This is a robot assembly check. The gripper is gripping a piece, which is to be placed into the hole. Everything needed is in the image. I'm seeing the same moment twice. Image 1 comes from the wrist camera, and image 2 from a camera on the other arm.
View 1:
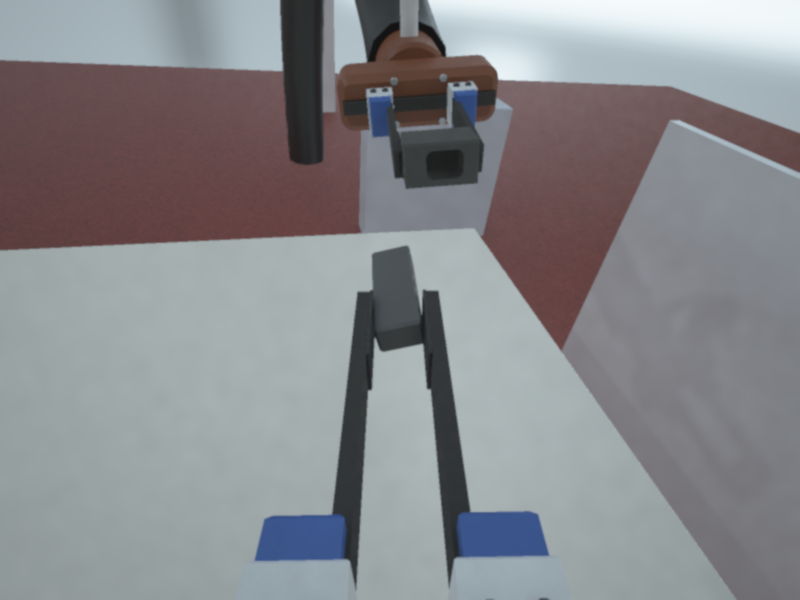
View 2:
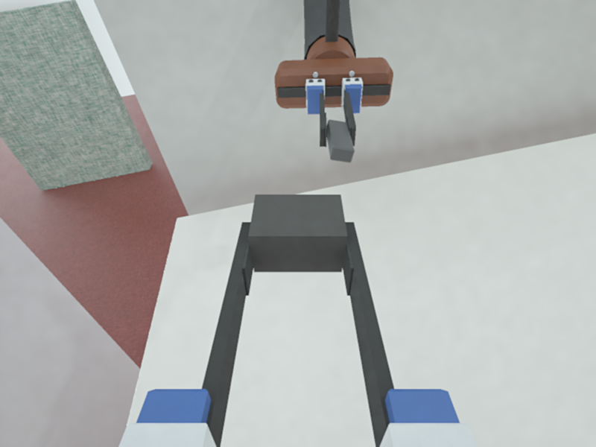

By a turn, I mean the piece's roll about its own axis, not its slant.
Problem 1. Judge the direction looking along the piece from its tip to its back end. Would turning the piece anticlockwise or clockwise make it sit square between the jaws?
anticlockwise

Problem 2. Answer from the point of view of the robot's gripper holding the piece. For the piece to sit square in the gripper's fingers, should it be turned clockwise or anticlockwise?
clockwise

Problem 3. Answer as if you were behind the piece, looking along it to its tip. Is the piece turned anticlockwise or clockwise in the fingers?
anticlockwise
